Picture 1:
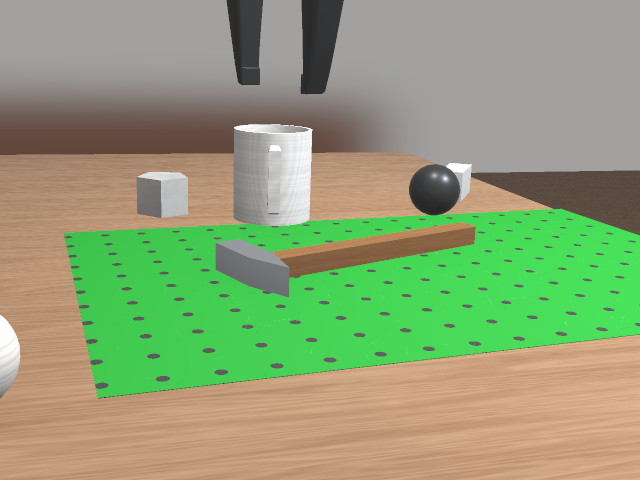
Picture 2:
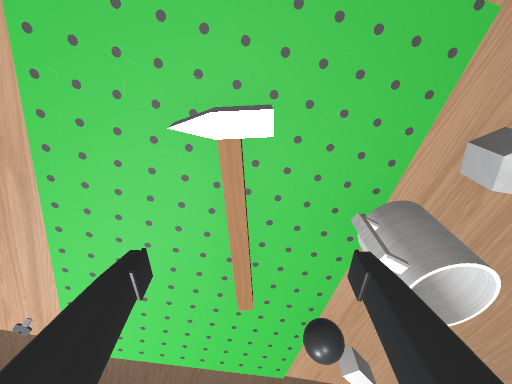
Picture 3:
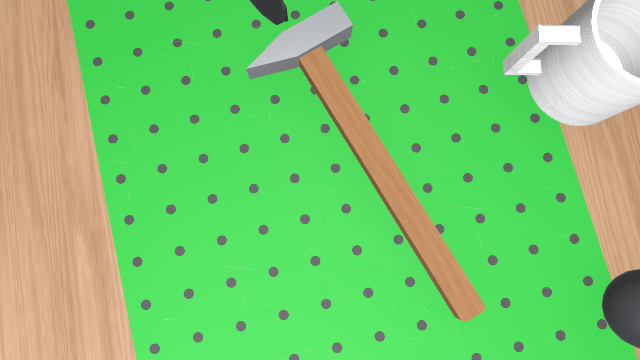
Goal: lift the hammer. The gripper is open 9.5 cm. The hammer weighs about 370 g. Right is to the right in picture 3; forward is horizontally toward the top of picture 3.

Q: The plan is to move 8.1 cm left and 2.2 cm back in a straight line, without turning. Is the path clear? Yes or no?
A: Yes
